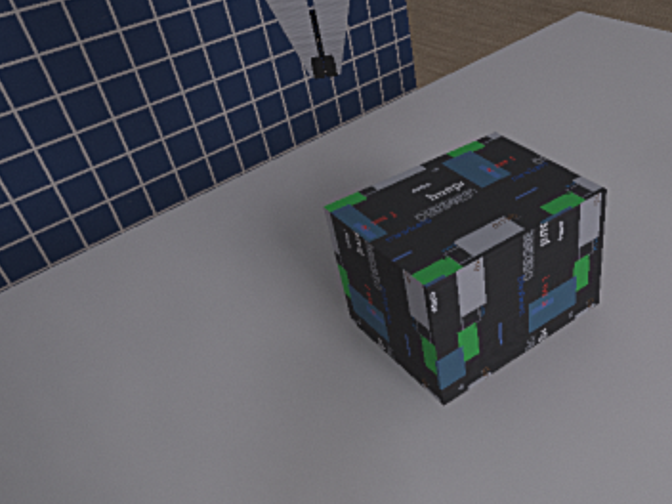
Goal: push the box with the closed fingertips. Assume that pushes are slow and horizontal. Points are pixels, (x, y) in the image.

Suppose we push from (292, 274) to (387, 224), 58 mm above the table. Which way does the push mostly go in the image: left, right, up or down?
right

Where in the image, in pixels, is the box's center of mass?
(471, 258)

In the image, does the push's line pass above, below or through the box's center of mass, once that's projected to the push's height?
Above it

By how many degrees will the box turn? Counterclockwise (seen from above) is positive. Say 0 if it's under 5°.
-16
